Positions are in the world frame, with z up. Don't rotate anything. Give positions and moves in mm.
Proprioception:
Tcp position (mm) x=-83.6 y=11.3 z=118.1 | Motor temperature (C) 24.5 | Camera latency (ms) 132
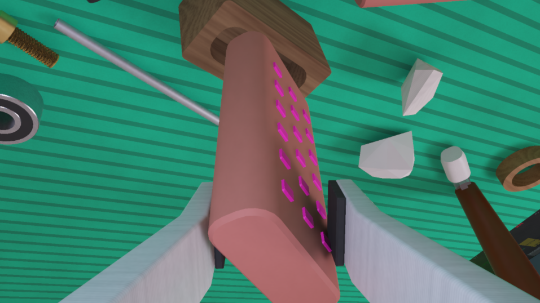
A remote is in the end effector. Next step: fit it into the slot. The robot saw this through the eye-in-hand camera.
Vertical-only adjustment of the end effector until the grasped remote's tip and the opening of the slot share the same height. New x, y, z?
x=-83.6 y=11.3 z=103.6
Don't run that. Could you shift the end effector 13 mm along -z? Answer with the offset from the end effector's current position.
x=0.0 y=0.0 z=-13.0
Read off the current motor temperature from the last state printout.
24.5 C
